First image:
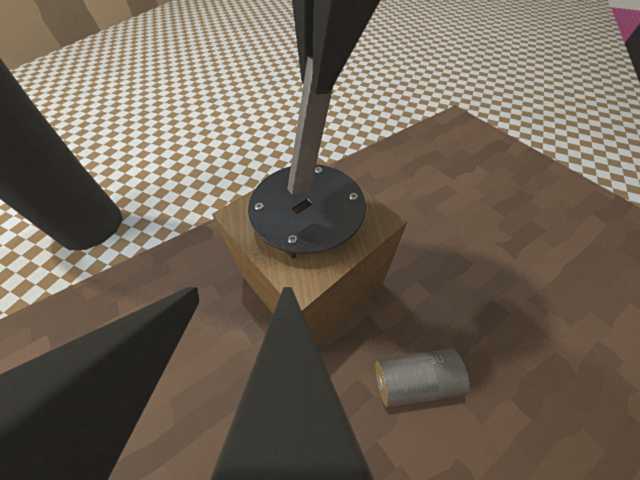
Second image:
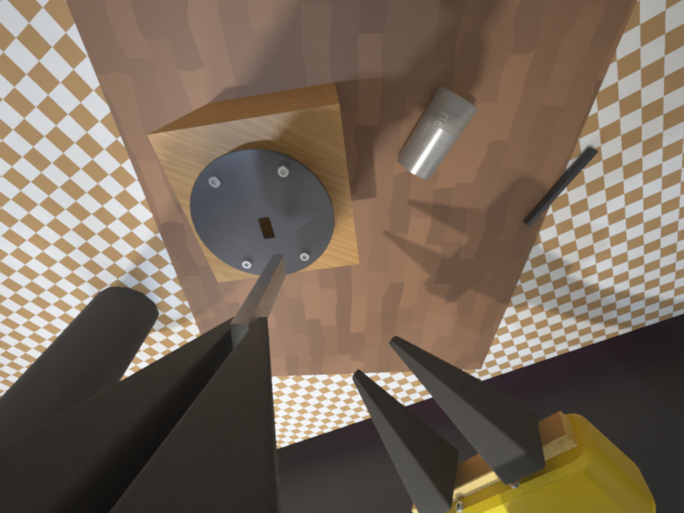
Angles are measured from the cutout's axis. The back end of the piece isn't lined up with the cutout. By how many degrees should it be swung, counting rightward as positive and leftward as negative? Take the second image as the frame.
+7°

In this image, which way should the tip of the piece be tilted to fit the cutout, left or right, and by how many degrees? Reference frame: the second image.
Left, 7 degrees

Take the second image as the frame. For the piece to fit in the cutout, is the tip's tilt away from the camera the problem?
Yes

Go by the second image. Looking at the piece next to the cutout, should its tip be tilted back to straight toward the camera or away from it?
Its tip should be tilted back toward the camera.

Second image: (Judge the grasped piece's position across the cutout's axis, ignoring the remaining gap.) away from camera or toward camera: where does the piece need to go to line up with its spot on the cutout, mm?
toward camera, 2.6 mm

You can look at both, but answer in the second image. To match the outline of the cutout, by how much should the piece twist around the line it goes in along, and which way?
Anticlockwise, 8°.

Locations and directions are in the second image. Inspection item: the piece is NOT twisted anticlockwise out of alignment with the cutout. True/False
True

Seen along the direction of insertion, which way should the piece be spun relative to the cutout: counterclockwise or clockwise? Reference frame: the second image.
It should be spun counterclockwise.

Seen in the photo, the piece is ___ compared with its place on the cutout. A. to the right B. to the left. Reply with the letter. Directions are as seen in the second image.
A
